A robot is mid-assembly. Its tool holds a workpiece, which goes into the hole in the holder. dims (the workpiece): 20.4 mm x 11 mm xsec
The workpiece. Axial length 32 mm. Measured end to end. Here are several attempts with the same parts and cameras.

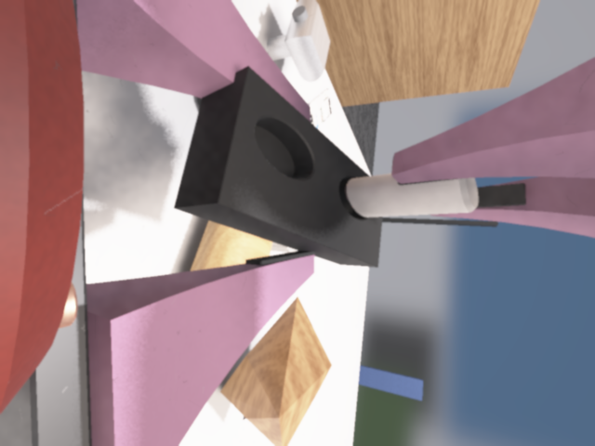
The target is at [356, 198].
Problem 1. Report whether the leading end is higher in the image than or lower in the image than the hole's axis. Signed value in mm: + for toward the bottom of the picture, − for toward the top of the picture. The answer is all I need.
0.0
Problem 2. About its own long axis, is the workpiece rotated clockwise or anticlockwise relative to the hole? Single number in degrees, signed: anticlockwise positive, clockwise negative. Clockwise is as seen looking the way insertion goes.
0
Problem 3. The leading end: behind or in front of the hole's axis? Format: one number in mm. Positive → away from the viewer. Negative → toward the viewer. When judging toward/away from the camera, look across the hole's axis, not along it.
0.0
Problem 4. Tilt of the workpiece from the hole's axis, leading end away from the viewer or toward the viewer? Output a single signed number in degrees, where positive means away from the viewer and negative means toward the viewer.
0
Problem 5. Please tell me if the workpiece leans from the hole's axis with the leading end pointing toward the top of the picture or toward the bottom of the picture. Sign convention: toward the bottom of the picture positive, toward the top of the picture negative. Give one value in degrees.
0
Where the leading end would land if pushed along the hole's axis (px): [356, 198]
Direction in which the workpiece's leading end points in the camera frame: [-0.78, 0.03, 0.63]
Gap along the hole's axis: 0.8 mm

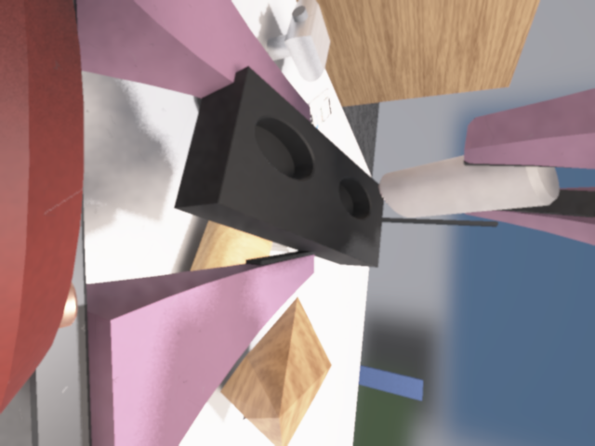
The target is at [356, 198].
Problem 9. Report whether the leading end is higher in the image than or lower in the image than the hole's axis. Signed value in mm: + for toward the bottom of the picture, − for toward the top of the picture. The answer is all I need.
+0.3
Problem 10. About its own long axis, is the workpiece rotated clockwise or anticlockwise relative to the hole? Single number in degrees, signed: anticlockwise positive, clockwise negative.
0
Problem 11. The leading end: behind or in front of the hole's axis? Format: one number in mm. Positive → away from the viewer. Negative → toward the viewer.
-6.7
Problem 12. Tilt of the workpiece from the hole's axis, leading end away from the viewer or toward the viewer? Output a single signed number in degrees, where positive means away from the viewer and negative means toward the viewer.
+11
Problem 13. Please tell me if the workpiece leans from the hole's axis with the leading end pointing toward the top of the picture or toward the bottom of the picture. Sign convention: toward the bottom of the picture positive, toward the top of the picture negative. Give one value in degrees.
+4
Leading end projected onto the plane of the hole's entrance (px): [346, 200]
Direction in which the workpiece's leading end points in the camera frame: [-0.63, 0.07, 0.77]
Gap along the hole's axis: 16.2 mm

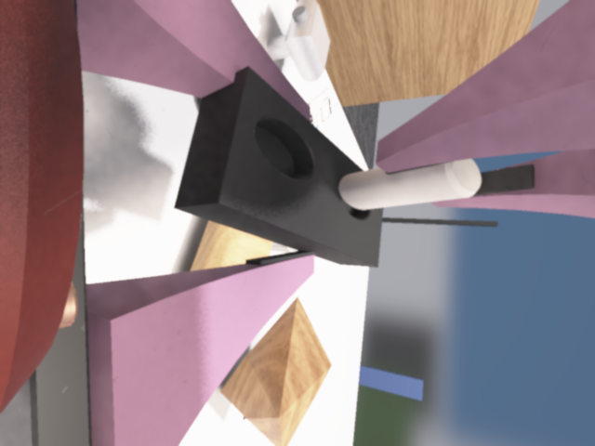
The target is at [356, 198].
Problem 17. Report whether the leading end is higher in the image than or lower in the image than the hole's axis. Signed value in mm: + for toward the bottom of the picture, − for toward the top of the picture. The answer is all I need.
-2.1
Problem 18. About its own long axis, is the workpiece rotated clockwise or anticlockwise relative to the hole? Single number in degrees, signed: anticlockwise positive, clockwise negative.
+12
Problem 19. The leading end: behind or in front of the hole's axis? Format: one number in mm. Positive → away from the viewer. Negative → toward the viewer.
-2.3
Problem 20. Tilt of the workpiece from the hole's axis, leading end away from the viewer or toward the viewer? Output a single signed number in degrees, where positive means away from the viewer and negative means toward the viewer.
+9
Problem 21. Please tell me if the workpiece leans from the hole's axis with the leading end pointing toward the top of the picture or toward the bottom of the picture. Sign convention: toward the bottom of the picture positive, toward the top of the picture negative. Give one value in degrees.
+3
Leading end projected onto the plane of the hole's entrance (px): [352, 192]
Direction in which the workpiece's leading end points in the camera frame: [-0.67, 0.06, 0.74]
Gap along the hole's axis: 1.6 mm

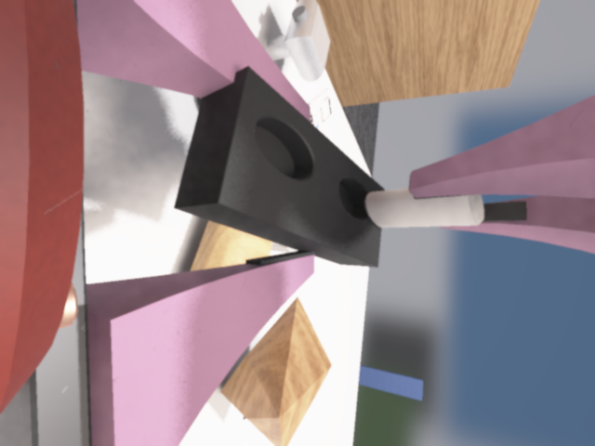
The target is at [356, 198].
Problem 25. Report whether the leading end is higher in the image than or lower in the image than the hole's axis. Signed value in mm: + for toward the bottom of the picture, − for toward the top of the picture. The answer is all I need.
+4.4
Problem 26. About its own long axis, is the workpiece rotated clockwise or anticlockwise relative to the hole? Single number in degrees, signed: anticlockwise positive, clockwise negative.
-3
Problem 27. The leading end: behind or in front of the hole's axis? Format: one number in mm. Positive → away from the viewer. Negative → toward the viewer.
+12.8
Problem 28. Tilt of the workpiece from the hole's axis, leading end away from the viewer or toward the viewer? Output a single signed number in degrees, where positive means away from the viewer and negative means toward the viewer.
0
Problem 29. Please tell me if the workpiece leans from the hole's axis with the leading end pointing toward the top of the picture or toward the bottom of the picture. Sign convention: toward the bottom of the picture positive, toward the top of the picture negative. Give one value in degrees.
0
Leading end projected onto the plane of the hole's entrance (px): [374, 210]
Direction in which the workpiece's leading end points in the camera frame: [-0.78, 0.03, 0.63]
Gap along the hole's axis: 0.4 mm

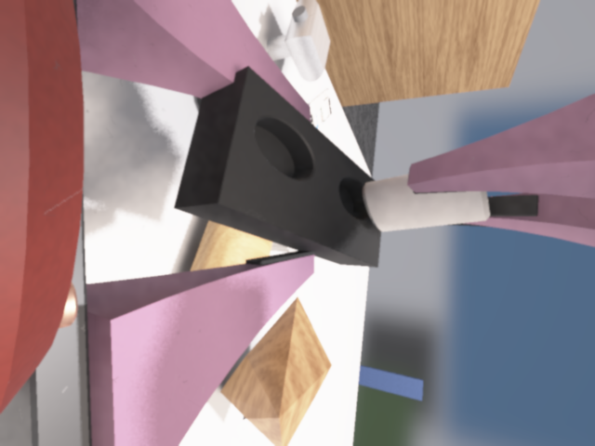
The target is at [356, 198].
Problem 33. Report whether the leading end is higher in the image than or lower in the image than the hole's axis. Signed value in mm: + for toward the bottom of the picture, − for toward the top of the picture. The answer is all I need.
+3.5
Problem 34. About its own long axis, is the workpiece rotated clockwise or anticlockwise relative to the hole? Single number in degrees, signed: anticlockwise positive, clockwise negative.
-25
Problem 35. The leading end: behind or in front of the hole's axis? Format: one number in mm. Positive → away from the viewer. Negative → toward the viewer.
+4.2
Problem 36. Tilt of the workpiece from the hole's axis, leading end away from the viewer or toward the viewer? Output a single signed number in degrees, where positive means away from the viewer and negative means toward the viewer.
-6
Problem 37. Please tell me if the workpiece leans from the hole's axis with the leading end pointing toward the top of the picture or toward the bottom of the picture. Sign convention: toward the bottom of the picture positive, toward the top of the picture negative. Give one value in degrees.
+5
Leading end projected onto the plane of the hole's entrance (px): [363, 209]
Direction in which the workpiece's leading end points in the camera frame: [-0.83, 0.12, 0.54]
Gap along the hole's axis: 3.2 mm

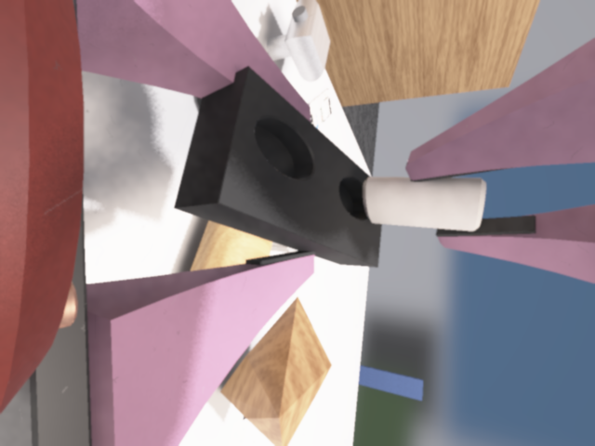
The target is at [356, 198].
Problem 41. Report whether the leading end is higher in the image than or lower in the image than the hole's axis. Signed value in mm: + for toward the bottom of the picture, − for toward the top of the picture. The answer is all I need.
+1.0
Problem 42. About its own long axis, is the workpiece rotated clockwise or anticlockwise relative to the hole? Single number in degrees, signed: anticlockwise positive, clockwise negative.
-18
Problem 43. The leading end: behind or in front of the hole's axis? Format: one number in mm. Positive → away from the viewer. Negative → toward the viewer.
+3.7
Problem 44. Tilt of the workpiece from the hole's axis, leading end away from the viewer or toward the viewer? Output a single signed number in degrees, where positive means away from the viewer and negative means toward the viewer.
-11
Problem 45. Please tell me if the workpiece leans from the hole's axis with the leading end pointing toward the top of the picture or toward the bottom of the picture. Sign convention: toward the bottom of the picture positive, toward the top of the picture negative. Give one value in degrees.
-7
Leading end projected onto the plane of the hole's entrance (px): [362, 201]
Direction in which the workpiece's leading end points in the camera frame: [-0.89, -0.08, 0.45]
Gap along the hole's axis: 2.2 mm

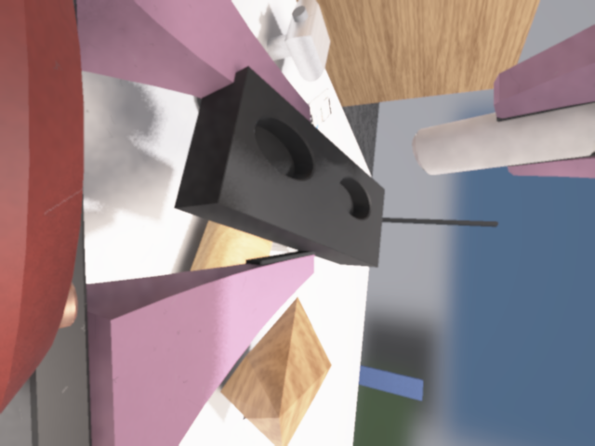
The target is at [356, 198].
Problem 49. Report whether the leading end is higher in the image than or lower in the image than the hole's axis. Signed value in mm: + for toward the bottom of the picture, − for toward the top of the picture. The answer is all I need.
-10.5
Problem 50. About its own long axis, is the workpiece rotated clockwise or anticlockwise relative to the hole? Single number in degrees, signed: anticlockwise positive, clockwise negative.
+13
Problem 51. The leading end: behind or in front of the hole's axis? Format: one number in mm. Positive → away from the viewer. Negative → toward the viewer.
-5.5
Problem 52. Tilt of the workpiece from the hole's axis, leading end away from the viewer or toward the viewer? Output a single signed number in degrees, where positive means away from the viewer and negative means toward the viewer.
0
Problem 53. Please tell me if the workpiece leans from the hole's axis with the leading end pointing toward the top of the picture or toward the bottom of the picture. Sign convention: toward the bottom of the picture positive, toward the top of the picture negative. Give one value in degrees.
0
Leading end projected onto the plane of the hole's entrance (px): [344, 166]
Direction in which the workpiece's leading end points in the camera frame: [-0.78, 0.03, 0.63]
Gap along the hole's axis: 23.2 mm
